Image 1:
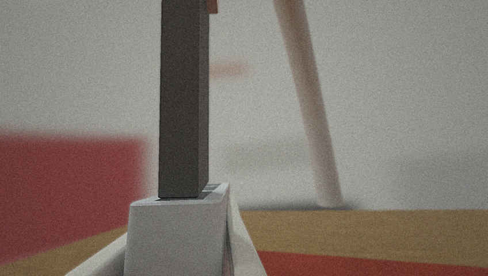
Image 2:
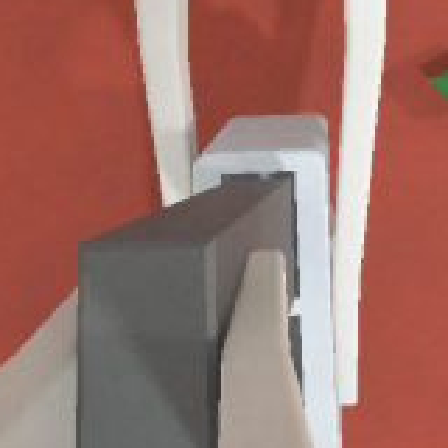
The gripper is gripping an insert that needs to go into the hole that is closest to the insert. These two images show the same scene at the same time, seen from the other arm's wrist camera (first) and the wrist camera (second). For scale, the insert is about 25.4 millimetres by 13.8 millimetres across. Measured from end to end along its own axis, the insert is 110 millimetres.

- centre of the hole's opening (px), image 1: x=188, y=195
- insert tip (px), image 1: x=187, y=189
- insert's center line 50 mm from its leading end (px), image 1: x=188, y=72
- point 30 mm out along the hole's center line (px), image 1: x=191, y=125
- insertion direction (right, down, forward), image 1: [0.02, 0.98, -0.20]
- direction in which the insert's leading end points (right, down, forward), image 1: [0.01, 1.00, -0.05]
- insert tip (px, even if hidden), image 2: x=261, y=238
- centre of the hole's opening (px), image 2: x=260, y=235
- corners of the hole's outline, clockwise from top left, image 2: x=220, y=173, x=294, y=170, x=300, y=298, x=225, y=301
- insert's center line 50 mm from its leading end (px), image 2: x=230, y=276
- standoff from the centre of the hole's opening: 2.1 mm
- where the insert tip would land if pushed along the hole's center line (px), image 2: x=262, y=235
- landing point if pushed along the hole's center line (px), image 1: x=187, y=195

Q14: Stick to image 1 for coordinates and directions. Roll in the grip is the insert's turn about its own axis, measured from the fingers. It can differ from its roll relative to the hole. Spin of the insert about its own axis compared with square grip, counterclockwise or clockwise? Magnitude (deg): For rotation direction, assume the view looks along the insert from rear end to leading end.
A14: 0°

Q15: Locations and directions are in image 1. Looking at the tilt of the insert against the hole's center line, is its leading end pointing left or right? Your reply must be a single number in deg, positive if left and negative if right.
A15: -1

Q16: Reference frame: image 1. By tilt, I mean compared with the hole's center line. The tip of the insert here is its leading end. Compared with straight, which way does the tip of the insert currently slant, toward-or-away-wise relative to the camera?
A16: Away from the camera

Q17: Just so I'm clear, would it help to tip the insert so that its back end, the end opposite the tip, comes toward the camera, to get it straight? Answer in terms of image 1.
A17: No

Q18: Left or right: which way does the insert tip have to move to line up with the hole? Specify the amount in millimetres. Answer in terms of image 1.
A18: right, 0.5 mm
